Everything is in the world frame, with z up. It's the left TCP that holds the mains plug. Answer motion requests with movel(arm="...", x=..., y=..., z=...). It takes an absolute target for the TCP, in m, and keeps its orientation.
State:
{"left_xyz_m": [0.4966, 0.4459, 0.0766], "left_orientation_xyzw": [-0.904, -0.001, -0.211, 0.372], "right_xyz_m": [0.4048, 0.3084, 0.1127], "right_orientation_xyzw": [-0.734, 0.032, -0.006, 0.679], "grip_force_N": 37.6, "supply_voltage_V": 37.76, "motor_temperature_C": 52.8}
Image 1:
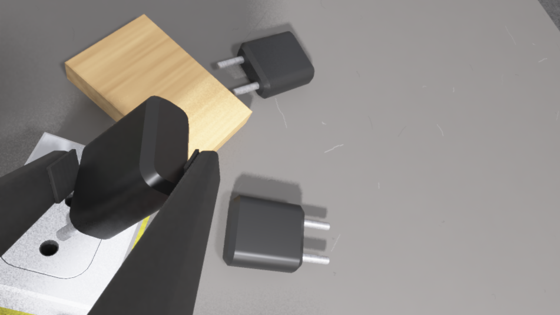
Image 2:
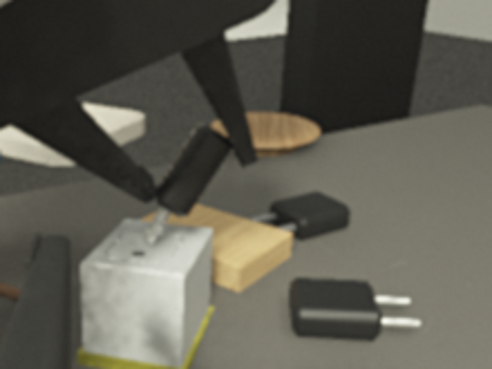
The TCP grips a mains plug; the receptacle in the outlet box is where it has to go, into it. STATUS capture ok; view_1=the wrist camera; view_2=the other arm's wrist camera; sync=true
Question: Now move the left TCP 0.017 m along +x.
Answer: movel(arm="left", x=0.5136, y=0.4459, z=0.0766)
